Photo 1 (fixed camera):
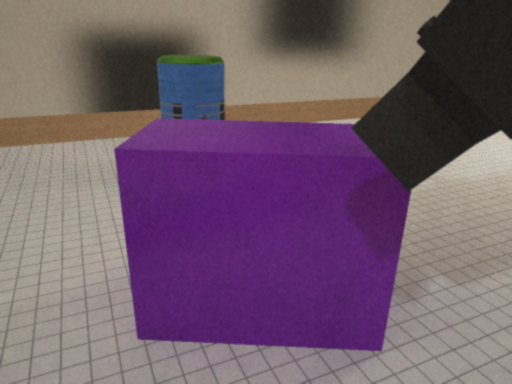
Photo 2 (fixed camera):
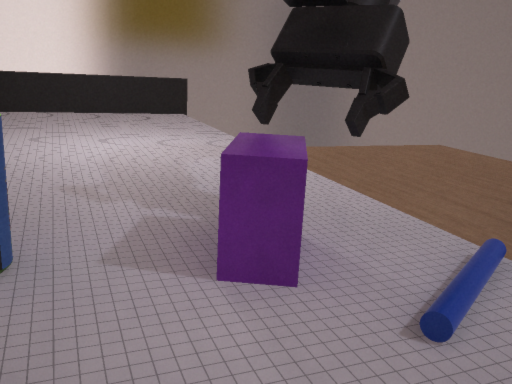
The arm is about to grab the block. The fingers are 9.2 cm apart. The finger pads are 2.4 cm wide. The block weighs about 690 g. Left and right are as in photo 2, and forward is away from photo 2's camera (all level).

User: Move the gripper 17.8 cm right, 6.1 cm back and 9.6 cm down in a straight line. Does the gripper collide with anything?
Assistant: No.
